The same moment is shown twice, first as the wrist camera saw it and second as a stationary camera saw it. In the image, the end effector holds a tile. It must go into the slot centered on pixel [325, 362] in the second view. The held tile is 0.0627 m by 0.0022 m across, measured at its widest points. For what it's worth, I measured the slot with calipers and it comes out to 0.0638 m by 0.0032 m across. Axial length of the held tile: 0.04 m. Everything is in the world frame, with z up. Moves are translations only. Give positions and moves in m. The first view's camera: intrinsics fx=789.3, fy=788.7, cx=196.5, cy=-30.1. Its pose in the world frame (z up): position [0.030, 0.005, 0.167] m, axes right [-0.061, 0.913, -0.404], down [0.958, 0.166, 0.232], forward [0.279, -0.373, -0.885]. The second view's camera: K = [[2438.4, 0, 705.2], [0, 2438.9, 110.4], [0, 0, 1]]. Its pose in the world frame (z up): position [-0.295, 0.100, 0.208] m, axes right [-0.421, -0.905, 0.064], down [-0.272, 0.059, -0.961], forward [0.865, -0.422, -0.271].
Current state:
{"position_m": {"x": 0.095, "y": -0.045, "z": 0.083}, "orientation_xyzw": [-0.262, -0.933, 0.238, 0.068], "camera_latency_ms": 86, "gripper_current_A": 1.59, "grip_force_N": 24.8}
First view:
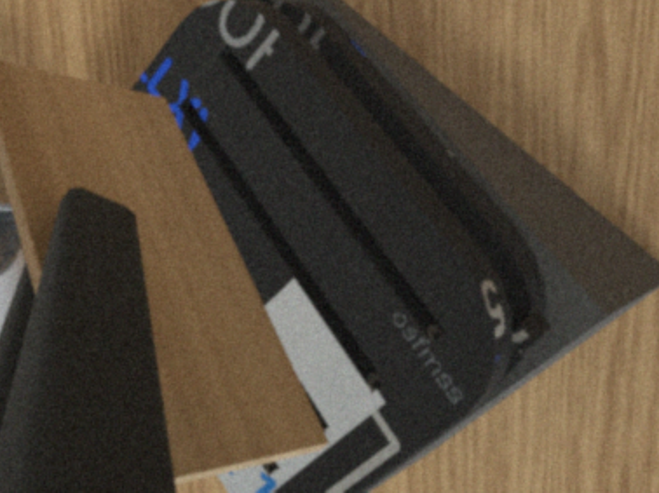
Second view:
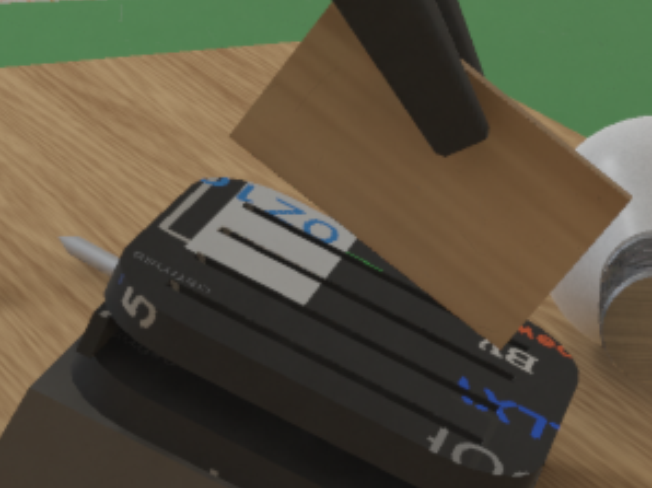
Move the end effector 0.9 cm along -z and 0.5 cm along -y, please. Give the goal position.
{"x": 0.095, "y": -0.050, "z": 0.074}
